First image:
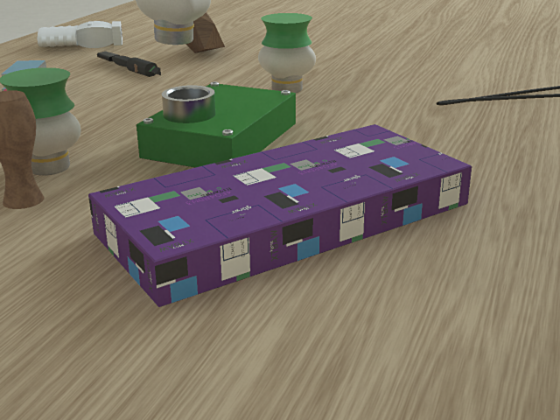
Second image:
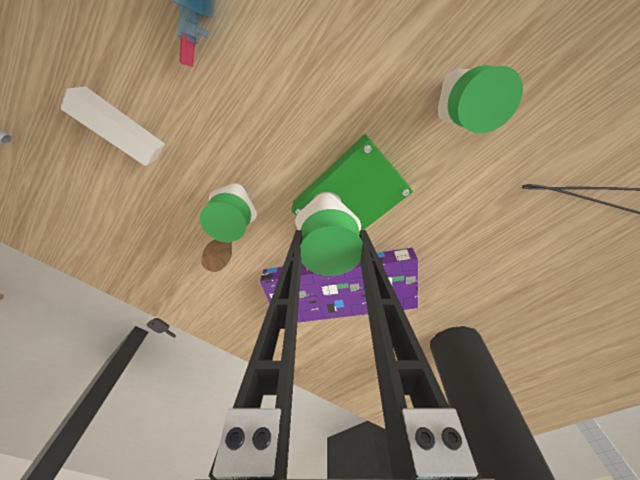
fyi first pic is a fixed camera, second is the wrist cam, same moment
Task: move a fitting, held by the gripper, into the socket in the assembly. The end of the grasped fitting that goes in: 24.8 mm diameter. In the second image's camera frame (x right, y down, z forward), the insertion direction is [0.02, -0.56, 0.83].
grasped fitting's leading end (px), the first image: [173, 39]
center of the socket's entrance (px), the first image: [188, 92]
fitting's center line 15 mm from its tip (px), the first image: [173, 16]
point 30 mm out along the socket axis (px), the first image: [184, 45]
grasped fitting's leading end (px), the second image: [326, 205]
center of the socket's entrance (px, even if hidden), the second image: [327, 214]
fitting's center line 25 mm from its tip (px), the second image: [328, 223]
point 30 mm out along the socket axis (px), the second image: [327, 232]
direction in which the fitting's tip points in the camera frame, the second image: [-0.04, -0.61, 0.79]
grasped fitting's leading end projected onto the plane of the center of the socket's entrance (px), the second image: [326, 190]
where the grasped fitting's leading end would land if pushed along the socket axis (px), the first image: [177, 83]
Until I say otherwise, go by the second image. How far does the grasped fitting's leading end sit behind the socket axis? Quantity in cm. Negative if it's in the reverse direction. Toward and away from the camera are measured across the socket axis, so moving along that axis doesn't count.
-2.42
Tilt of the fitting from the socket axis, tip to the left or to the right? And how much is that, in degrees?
3° left
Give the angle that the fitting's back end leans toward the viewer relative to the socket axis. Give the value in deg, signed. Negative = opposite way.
-4
